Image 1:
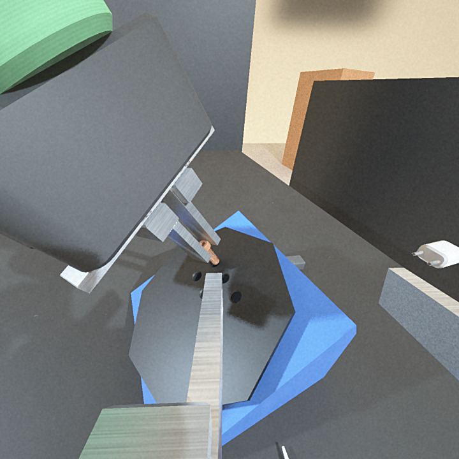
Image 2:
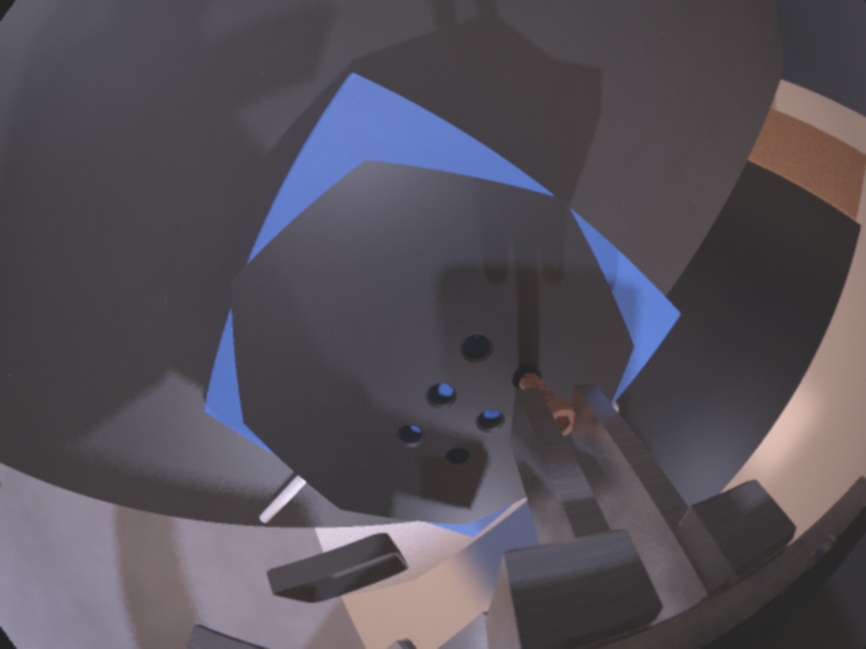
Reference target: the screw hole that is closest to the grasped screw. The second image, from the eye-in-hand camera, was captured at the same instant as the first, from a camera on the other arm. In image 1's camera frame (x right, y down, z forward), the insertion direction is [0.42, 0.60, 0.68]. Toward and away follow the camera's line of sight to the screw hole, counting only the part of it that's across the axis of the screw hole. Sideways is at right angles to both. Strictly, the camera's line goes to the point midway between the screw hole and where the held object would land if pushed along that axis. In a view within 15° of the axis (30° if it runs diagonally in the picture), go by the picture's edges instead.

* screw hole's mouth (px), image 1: [214, 262]
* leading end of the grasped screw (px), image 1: [216, 261]
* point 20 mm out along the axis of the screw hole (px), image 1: [201, 248]
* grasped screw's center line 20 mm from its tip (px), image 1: [203, 245]
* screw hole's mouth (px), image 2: [526, 377]
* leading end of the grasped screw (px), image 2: [528, 381]
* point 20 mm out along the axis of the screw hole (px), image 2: [548, 418]
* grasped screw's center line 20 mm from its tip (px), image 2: [557, 420]
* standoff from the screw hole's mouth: 0.4 mm
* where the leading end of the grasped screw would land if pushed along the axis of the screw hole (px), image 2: [528, 381]
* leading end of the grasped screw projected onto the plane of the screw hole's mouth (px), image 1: [216, 262]
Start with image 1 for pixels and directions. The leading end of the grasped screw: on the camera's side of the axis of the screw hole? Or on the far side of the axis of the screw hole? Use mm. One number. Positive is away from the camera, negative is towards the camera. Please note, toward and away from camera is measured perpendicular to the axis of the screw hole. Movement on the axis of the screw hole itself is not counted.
-0.9
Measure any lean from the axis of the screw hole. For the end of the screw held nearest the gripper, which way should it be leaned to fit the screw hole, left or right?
left
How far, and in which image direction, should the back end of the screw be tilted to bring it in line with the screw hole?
4° to the left
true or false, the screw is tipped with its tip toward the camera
true
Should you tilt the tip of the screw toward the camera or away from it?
away
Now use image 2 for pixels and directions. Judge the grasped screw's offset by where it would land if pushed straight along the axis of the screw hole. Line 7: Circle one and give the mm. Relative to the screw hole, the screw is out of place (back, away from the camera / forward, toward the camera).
Back, away from the camera, 1.4 mm
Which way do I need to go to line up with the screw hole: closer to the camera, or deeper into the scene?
Closer to the camera.
